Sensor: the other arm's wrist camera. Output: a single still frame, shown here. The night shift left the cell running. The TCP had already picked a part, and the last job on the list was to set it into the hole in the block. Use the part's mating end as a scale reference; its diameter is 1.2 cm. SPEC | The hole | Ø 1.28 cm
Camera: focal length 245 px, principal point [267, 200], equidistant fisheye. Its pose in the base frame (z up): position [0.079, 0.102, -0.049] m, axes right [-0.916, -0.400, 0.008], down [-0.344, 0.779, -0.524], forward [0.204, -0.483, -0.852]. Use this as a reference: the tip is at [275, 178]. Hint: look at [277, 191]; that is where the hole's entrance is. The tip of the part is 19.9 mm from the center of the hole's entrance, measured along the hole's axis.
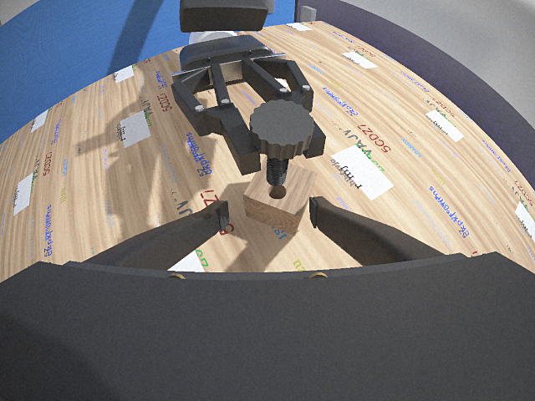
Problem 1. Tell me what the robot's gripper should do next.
Swing the part's top 6° farther from the camera, pivoting on its tip. Shift the part 1.4 mm right and 3.9 mm farther from the camera. Then push it straight in.
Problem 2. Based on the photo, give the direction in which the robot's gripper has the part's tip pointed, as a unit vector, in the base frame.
[0.06, -0.09, -0.99]
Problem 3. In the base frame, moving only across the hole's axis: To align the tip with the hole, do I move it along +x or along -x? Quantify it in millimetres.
0.0 mm
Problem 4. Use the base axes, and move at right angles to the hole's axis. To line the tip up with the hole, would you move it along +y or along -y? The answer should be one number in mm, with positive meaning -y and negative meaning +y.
4.1
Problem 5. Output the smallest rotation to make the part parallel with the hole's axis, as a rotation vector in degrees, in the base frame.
[5, 3, 0]
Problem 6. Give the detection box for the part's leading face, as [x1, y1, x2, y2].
[266, 170, 285, 186]
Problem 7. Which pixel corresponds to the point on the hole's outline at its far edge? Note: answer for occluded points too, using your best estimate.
[277, 183]
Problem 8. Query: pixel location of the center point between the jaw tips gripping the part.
[284, 155]
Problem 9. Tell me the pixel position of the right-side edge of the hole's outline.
[286, 192]
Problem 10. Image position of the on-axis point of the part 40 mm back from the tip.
[280, 135]
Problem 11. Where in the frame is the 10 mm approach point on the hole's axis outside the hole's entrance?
[277, 182]
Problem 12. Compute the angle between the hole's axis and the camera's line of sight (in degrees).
34°
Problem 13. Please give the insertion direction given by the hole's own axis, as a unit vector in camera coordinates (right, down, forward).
[-0.01, 0.52, 0.85]
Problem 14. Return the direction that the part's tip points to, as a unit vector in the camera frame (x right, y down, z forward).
[-0.03, 0.43, 0.90]
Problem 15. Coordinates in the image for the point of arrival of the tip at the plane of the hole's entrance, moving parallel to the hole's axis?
[274, 196]
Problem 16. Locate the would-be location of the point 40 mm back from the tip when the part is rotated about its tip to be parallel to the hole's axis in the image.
[278, 128]
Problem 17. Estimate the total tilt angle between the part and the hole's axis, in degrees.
6°
